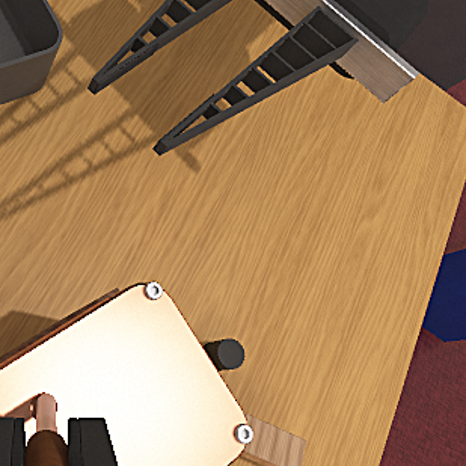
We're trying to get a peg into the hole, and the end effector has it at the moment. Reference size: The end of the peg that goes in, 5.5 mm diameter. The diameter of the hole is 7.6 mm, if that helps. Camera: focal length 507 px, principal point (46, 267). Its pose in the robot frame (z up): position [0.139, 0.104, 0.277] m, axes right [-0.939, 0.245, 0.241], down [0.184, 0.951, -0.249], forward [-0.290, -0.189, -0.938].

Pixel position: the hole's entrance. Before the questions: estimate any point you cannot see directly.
(43, 407)
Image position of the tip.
(46, 402)
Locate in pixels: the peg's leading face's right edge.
(55, 403)
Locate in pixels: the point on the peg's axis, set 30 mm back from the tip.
(46, 447)
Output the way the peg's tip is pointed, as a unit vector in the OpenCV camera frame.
[0.00, -0.10, 1.00]
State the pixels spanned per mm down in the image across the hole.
3.5
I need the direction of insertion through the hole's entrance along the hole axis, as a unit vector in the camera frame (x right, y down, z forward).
[-0.24, 0.25, 0.94]
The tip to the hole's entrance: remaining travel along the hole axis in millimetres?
Unclear from nearly end-on: roughly 0 to 12 mm. A side view would settle it.
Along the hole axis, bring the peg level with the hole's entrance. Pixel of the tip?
(43, 402)
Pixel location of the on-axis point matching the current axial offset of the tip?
(46, 407)
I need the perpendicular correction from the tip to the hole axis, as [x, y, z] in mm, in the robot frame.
[0.4, 1.4, 0.0]
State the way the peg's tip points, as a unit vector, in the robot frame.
[-0.31, -0.28, -0.91]
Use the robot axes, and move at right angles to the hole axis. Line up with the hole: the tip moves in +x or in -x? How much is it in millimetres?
+x, 0.4 mm
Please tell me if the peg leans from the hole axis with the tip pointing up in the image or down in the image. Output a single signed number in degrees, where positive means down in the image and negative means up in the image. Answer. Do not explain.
-20
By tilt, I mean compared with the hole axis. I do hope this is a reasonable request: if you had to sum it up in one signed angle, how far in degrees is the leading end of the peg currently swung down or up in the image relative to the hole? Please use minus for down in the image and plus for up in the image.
+20°
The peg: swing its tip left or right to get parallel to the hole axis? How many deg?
Left, 13°
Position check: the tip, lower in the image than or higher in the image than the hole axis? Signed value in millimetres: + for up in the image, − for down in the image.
1.4
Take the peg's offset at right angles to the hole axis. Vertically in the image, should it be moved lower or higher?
Lower
